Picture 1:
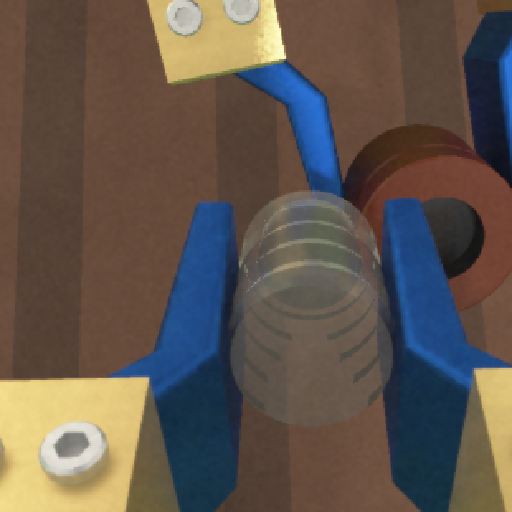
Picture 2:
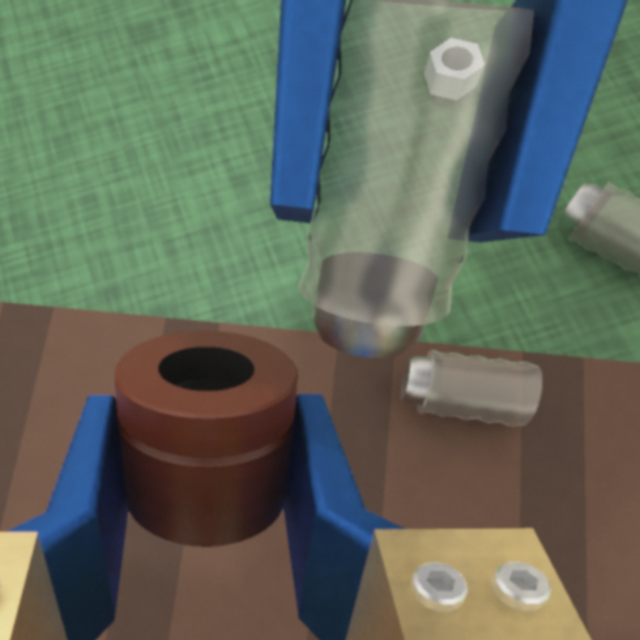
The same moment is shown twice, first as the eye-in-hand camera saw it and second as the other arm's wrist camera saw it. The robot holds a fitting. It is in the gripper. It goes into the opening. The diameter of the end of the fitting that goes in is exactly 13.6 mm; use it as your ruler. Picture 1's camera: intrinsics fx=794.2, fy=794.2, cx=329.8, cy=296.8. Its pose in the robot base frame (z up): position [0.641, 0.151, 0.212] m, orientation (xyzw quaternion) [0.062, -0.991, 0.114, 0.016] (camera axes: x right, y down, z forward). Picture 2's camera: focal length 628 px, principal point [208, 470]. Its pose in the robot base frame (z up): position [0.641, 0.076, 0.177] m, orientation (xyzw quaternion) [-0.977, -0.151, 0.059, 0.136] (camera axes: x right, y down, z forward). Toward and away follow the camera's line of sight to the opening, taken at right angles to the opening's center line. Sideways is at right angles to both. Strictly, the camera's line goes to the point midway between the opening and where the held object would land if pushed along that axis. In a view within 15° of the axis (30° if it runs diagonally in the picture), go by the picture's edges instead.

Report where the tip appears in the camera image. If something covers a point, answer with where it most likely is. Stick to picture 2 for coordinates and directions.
[363, 337]
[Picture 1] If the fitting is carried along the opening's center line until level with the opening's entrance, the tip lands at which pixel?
[306, 221]
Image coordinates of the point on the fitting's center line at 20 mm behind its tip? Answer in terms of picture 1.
[310, 300]
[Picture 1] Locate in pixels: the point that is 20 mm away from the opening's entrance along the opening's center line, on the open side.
[473, 292]
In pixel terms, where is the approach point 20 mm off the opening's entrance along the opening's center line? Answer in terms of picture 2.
[207, 222]
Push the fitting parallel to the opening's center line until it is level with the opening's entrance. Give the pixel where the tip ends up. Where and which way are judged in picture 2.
[354, 393]
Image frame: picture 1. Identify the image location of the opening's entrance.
[440, 239]
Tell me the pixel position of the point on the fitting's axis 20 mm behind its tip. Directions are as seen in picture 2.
[403, 164]
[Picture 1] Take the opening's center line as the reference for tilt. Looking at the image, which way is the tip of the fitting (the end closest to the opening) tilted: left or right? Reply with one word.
right
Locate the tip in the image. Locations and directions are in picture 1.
[309, 240]
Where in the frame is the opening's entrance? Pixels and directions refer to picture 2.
[206, 367]
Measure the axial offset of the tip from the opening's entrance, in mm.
8.1
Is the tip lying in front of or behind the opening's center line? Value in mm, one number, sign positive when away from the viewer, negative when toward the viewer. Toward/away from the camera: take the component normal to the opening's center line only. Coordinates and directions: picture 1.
-11.1
